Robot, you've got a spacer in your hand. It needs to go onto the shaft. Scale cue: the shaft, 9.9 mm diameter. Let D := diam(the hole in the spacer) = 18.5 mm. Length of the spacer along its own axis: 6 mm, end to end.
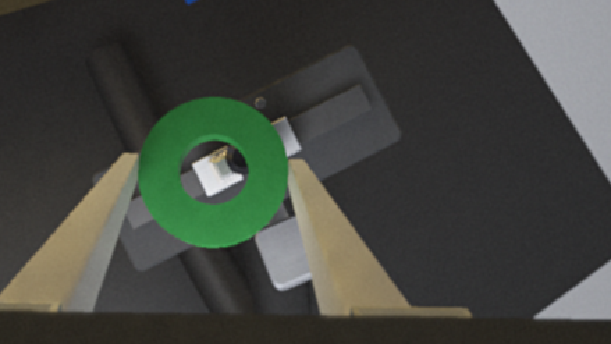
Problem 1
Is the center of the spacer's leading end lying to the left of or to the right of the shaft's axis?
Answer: Left

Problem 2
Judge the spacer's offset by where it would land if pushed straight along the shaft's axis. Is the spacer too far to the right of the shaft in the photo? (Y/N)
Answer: N

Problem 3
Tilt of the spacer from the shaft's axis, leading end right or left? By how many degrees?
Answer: 2° left

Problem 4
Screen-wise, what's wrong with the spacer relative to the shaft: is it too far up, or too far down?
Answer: It's too far down on the screen.

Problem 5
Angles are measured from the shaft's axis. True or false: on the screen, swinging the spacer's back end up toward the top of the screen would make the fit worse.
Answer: True

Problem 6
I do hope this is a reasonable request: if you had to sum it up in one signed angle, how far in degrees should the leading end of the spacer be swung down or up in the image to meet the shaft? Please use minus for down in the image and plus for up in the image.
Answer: +13°
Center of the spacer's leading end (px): (214, 173)
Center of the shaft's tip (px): (242, 157)
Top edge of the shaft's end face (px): (242, 146)
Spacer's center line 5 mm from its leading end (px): (213, 169)
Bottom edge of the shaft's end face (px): (242, 167)
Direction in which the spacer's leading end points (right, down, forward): [-0.03, 0.28, 0.96]

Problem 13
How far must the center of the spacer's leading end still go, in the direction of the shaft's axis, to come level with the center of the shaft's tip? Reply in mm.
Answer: Hard to tell when looking along the axis: about 1 to 16 mm. A look from the side would settle it.
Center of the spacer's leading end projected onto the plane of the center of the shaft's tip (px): (215, 172)
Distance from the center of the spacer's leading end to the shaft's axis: 8.6 mm
